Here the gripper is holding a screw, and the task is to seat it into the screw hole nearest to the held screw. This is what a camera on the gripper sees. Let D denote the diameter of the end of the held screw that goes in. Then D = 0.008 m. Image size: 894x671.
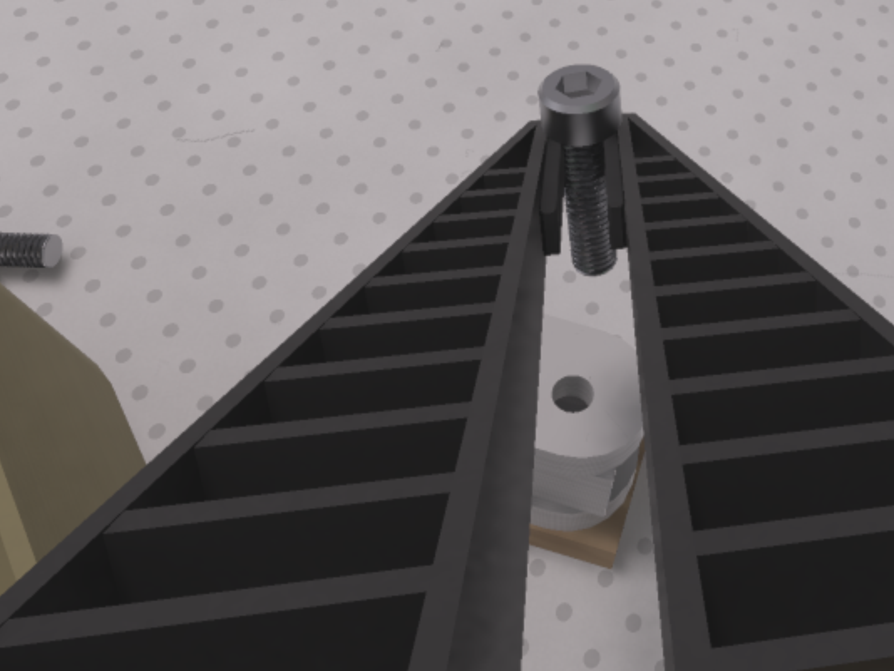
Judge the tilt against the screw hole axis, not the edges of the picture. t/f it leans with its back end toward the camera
false
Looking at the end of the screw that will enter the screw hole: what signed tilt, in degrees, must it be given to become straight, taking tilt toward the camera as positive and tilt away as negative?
-3°
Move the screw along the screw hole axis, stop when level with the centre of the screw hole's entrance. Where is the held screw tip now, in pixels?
(574, 388)
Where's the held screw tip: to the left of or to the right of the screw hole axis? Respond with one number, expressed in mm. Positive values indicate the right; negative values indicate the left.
0
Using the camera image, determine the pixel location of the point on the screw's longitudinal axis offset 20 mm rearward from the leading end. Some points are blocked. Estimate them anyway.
(586, 174)
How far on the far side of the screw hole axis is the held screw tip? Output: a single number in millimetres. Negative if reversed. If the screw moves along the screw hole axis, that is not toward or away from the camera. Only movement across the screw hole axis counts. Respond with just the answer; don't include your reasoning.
+1
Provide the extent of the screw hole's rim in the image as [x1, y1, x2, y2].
[551, 375, 594, 412]
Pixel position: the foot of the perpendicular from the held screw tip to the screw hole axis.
(593, 266)
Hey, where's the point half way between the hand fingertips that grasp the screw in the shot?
(584, 135)
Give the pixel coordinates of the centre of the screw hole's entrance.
(572, 393)
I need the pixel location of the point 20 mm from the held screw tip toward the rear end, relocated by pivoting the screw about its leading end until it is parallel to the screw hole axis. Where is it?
(608, 180)
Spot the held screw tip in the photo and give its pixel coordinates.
(594, 261)
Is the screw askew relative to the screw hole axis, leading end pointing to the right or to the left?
right
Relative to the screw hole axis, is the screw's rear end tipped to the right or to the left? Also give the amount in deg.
left, 10°
